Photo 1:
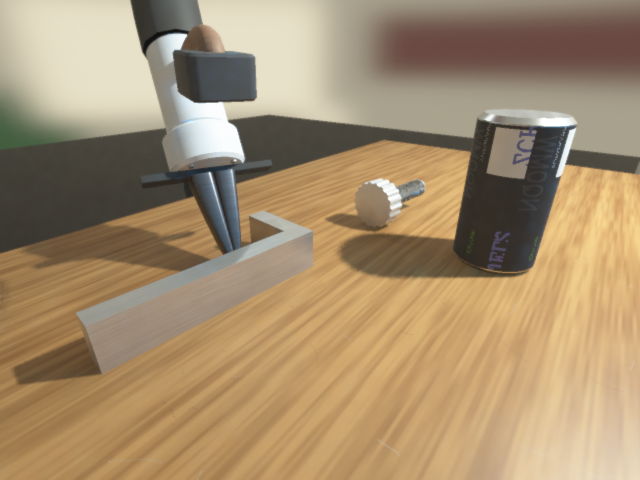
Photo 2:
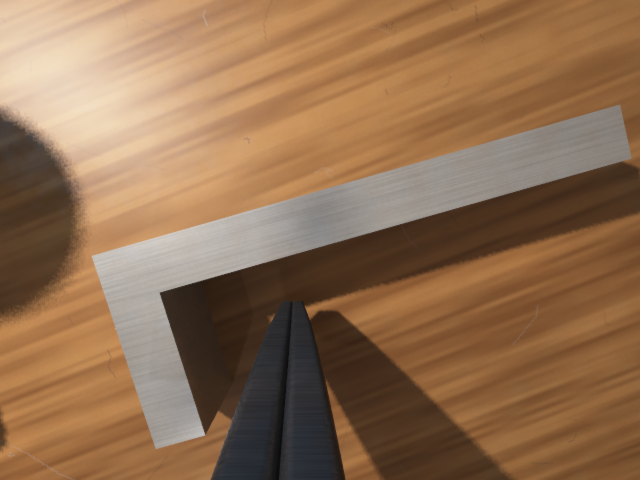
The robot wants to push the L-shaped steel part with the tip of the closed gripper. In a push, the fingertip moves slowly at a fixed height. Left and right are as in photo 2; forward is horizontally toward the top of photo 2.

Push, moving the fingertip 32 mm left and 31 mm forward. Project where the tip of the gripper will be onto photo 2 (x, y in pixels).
[207, 229]

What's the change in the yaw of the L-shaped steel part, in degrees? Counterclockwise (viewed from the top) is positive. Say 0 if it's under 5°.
-12
